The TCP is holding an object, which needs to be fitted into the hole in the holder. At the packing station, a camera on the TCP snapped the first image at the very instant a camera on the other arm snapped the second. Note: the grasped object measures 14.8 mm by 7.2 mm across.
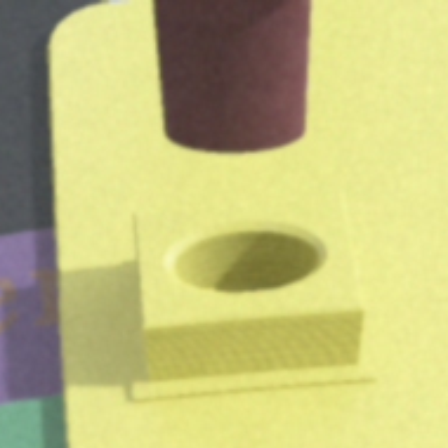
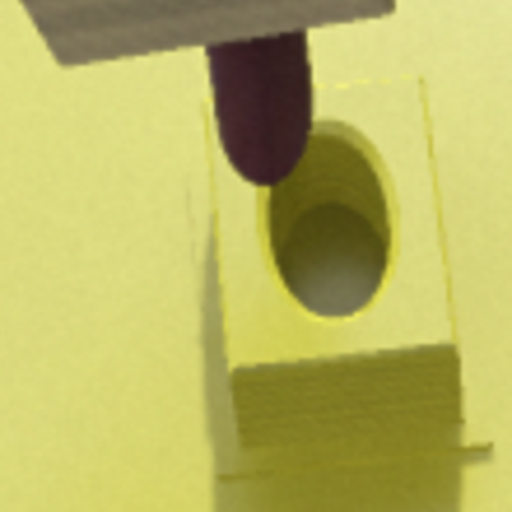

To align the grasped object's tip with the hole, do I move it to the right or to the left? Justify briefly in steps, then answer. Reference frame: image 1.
Bottom at (234, 133), hole at (246, 256)
Gap along the axis ≈ 17.6 mm
Pushed straight in, it lands at (237, 233)
Its miss has a component of 8.6 px to the left
Scale that way ≈ 8.78 px/mm
Offset = 8.6 / 8.78 = 1.0 mm
So: Right

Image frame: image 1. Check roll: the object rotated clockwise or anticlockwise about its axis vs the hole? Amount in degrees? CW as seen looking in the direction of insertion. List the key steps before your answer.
Across its bottom, its midline runs from (169, 135) to (299, 132)
Matched to the hole, that would run from (170, 138) to (299, 128)
So it's rolled about 5° clockwise
So: Clockwise, 5°

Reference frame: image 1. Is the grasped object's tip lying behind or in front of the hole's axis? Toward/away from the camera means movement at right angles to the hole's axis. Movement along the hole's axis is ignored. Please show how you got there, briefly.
Image 1: bottom at (234, 133), hole at (246, 256)
Image 2: bottom at (264, 105), hole at (328, 219)
Let g be the gap along the axis, d the offset away from image 1's camera, and s the offset to the right in image 1
s ≈ -1.0 mm
In image 1 it looks 13.6 mm out along the axis: 0.61 g + 0.79 d = 13.6
In image 2 it looks -3.6 mm across the axis (right is positive): -1.0 d + 0.09 s = -3.6
Solving: g = 17.7 mm, d = 3.5 mm
So: Behind
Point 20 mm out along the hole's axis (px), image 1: (244, 141)
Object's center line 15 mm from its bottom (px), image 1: (232, 31)
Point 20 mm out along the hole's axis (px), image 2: (311, 73)
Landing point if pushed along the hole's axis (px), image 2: (281, 231)
